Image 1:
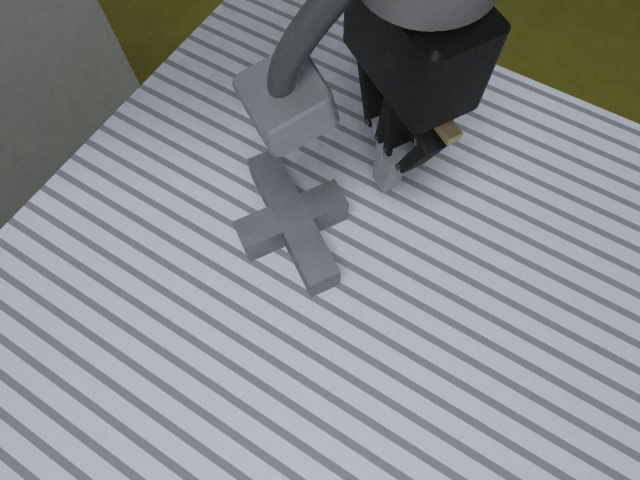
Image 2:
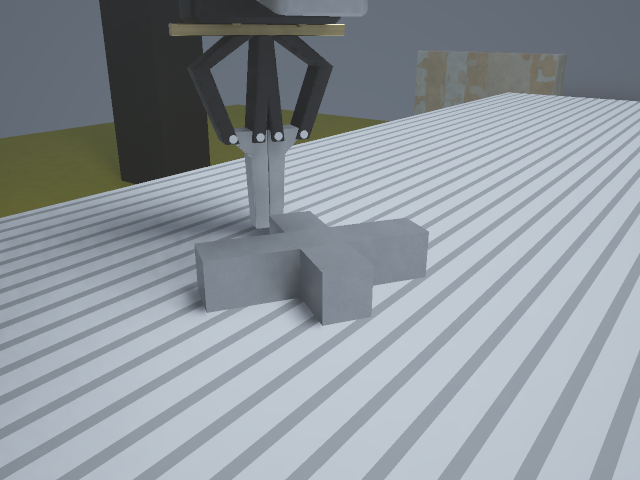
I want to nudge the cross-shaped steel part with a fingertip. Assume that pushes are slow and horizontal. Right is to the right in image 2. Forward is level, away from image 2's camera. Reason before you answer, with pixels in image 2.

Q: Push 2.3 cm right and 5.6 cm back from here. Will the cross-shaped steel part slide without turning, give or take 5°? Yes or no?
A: Center of mass: [315, 261]
Path: [266, 223] to [303, 260]
The line of the push goes through the center of mass.
That leaves almost no lever to turn it.
Answer: Yes
